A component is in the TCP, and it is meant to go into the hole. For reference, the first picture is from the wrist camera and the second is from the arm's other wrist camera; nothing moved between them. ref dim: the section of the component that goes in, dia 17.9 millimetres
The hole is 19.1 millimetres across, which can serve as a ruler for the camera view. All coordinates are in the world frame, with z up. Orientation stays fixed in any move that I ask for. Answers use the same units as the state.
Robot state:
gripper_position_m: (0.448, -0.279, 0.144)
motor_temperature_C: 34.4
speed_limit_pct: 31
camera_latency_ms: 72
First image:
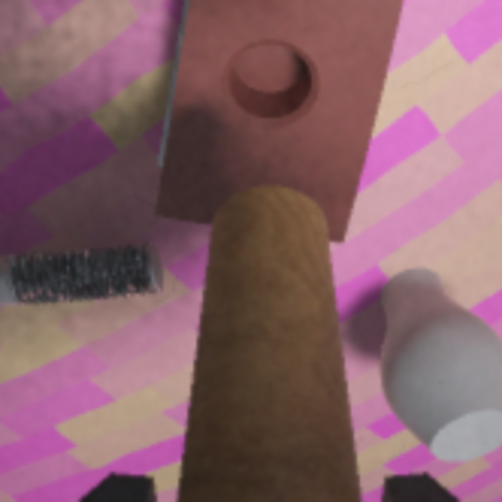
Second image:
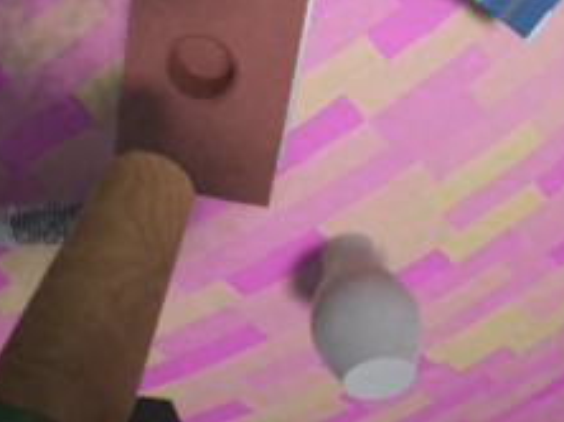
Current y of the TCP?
-0.279
